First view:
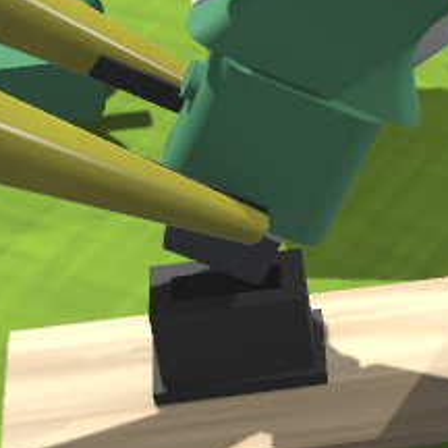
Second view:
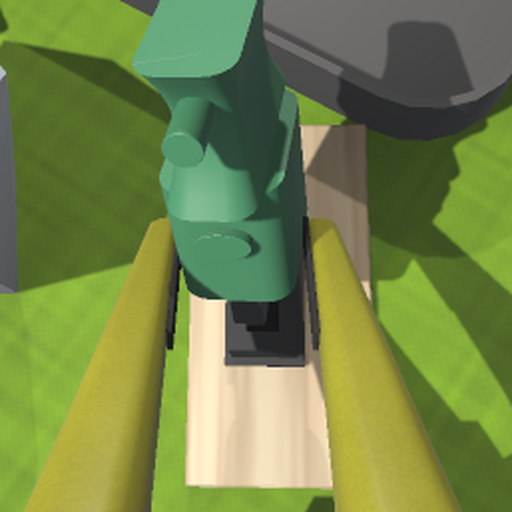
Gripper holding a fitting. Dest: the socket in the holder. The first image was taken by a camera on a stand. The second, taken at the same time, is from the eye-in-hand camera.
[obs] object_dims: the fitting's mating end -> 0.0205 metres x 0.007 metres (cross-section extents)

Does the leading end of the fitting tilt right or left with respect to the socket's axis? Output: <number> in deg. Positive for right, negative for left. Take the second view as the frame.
4
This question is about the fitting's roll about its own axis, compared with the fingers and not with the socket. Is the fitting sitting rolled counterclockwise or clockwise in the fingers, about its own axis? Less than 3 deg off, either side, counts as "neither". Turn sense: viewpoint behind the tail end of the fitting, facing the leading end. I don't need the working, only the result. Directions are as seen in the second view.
Clockwise
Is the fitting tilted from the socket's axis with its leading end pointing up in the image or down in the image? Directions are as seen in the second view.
Down
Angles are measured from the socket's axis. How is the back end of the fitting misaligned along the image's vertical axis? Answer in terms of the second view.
Tilted up
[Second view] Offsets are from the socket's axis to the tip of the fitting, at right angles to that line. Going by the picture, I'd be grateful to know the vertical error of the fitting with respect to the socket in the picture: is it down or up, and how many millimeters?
Down, 2.0 mm
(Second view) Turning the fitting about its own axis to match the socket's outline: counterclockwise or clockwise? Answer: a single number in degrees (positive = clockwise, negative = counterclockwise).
-6
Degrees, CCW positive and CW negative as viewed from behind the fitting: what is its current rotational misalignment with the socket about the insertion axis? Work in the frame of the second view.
-6°
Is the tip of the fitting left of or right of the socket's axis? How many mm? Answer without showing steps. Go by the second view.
Left, 1.1 mm
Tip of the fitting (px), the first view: (211, 258)
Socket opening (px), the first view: (226, 282)
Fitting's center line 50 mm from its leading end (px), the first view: (315, 47)
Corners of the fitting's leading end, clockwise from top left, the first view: (165, 231), (259, 267), (257, 284), (162, 248)
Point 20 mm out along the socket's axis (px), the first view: (211, 200)
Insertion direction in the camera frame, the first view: [0.04, 0.79, 0.61]
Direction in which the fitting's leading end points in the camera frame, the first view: [-0.46, 0.79, 0.41]
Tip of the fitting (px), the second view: (256, 291)
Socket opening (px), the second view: (262, 287)
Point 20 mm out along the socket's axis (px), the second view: (259, 269)
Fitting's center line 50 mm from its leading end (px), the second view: (228, 118)
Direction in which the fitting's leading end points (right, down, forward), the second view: [0.12, 0.72, 0.69]
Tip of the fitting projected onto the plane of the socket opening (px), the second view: (257, 295)
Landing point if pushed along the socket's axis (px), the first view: (215, 280)
